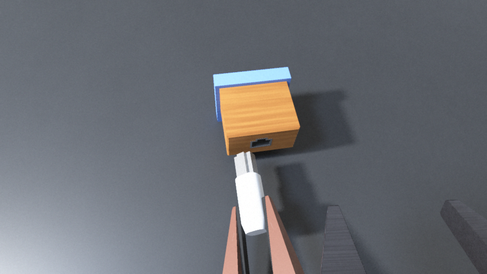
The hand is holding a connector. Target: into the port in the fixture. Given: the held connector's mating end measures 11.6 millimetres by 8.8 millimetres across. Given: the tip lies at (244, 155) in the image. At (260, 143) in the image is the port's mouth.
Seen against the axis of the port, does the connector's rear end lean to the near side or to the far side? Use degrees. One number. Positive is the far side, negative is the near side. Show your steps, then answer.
If it were straight, the connector would be seen about 64° from end-on
It's seen about 62° from end-on
Its rear end leans 64 - 62 = 2° to the near side, so its tip points to the far side
Answer: -2
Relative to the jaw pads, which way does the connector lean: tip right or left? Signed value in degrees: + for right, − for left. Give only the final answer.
0
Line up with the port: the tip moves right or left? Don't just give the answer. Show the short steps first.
Tip at (244, 155), port at (260, 143)
Gap along the axis ≈ 7.9 mm
Pushed straight in, it lands at (242, 145)
Its miss has a component of 18.5 px left
Scale that way ≈ 1.53 px/mm
Offset = 18.5 / 1.53 = 12.1 mm
Answer: Right
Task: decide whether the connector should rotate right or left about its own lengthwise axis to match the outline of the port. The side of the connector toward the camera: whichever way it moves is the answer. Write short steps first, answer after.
Across its tip, its midline runs from (236, 159) to (252, 152)
Matched to the port, that would run from (235, 156) to (253, 154)
So it's rolled about 32° left
Answer: Right
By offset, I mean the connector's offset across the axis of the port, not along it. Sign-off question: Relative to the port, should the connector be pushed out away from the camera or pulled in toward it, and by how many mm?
Out away from the camera, 2.8 mm
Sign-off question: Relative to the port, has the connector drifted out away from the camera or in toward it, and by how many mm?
In toward the camera, 2.8 mm
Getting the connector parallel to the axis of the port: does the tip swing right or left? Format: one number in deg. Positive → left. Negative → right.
1
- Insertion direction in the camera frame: [-0.16, -0.86, 0.49]
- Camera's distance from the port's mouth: 20.2 cm
